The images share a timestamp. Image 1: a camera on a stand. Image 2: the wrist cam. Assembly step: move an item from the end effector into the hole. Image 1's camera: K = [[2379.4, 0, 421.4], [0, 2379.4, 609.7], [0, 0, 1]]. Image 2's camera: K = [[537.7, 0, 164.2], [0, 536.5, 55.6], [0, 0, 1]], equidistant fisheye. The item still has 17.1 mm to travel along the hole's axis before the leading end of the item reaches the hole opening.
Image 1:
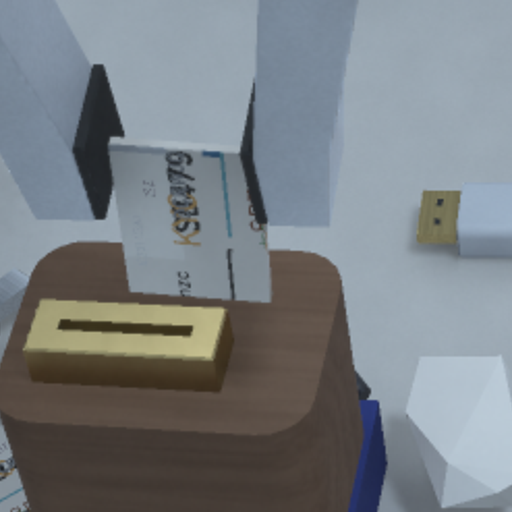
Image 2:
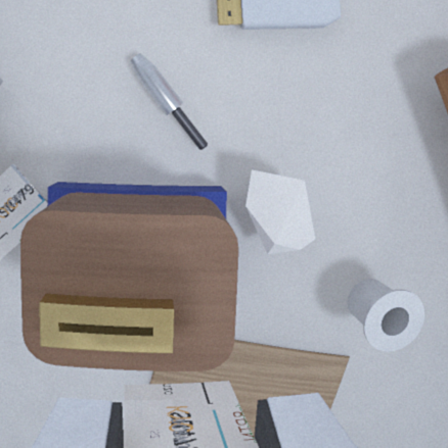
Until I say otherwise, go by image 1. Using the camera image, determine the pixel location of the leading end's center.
[201, 293]
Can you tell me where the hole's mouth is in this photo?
[125, 327]
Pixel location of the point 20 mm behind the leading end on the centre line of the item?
[190, 203]
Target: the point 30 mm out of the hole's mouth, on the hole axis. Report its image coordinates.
[93, 201]
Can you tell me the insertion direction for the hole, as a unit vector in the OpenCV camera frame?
[0.08, 0.61, 0.79]
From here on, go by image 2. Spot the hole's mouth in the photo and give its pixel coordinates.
[105, 329]
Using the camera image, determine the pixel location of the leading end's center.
[177, 387]
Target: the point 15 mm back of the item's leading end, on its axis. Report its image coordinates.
[183, 417]
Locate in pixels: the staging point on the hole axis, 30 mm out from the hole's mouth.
[90, 380]
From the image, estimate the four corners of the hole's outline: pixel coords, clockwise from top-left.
[58, 322], [153, 327], [153, 336], [58, 331]
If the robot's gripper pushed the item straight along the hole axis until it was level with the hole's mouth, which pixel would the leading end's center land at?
[175, 357]
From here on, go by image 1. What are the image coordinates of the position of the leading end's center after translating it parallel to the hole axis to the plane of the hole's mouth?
[216, 364]
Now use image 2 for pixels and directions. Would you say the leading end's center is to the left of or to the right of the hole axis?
right
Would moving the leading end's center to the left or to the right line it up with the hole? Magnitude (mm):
left, 18.6 mm
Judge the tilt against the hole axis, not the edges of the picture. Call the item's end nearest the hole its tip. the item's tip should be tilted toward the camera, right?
yes
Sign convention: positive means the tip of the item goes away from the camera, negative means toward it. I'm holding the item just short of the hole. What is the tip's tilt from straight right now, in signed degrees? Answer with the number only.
2
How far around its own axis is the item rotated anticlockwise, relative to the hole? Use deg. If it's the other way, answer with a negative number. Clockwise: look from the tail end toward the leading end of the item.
1
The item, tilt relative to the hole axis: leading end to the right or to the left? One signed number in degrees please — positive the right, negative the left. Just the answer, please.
-3
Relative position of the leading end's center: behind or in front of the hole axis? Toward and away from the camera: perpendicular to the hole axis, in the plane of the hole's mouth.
behind
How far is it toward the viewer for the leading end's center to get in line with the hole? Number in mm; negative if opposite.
6.1
